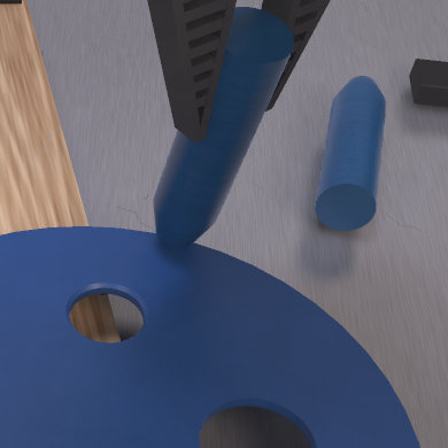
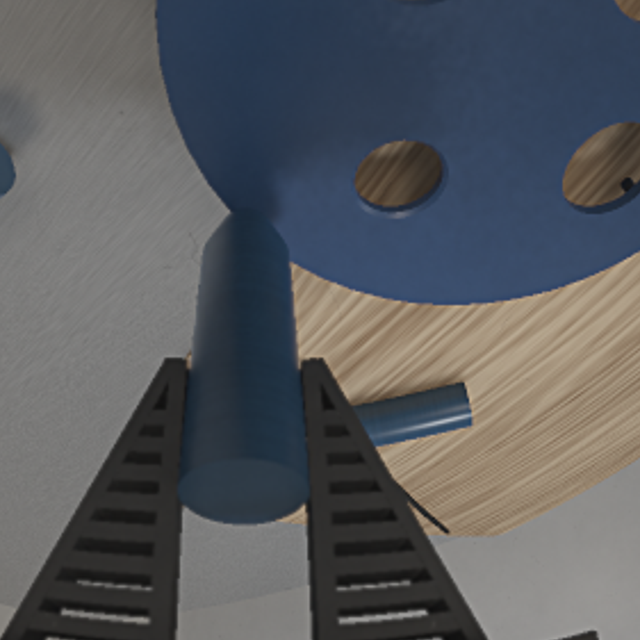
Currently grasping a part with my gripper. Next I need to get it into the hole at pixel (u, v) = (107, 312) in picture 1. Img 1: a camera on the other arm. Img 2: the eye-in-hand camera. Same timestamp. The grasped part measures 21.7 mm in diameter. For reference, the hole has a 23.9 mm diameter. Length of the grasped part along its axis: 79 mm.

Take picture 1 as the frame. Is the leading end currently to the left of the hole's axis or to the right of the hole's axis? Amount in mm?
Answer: right, 17.7 mm
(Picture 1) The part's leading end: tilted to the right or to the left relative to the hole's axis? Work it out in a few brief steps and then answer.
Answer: Leading end at x=175, y=232
50 mm back along its center line: x=220, y=119
If it were straight, that would be at x=200, y=102
The difference has a component of 21.7 px to the right
At about 3.45 px/mm, that's 21.7 / 3.45 = 6.3 mm
Its rear end leans asin(6.3 / 50) = 7° that way, so its leading end points to the left
So: left
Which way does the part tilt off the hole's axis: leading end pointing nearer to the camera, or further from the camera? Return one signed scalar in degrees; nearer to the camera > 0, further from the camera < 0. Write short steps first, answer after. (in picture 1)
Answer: If it were straight, the part would be seen about 49° from end-on
It's seen about 43° from end-on
Its rear end leans 49 - 43 = 6° nearer to the camera, so its leading end points further from the camera
So: -6
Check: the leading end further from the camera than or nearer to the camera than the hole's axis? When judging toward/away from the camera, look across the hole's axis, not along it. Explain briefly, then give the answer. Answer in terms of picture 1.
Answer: Picture 1: leading end at x=175, y=232, hole at x=107, y=312
Picture 2: leading end at x=246, y=230, hole at x=400, y=181
Let g be the gap along the axis, d the offset away from picture 1's camera, and s the offset to the right in picture 1
s ≈ 17.7 mm
In picture 1 it looks 29.0 mm out along the axis: 0.7 g + 0.72 d - 0.03 s = 29.0
In picture 2 it looks -42.3 mm across the axis (right is positive): -0.93 d - 0.37 s = -42.3
Solving: g = 2.6 mm, d = 38.4 mm
So: further
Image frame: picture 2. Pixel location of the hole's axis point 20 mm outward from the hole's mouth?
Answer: x=416, y=234
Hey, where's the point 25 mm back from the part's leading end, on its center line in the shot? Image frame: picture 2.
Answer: x=245, y=289
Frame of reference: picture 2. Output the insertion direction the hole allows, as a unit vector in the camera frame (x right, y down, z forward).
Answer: [0.00, -0.65, 0.76]
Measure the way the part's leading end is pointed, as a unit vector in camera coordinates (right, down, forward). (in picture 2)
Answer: [0.01, -0.51, 0.86]
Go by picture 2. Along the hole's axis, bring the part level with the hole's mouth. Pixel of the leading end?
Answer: x=246, y=223
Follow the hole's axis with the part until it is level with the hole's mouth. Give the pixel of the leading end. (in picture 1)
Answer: x=174, y=239
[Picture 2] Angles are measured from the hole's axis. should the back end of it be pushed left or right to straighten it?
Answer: left
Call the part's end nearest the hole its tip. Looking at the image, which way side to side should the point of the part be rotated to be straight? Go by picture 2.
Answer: Right
